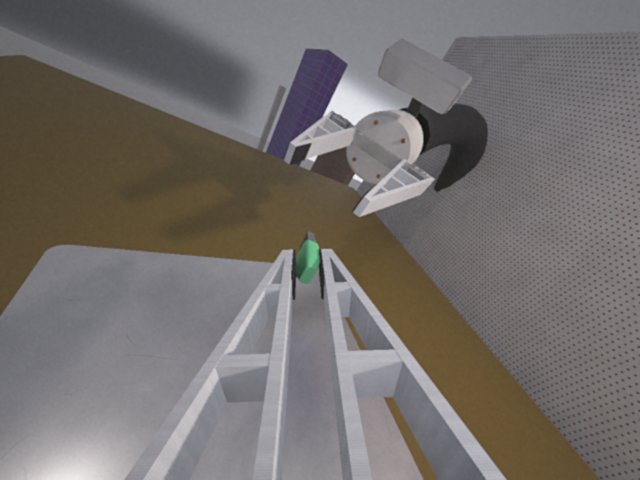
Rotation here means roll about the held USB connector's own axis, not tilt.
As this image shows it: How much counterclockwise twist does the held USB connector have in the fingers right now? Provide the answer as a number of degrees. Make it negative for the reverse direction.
-28
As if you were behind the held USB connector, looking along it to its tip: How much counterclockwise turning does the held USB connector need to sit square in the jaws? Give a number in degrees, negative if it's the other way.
28
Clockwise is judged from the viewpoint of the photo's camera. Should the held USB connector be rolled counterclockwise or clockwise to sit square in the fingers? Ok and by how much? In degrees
28° counterclockwise
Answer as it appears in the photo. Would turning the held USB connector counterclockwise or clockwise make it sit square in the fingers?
Counterclockwise
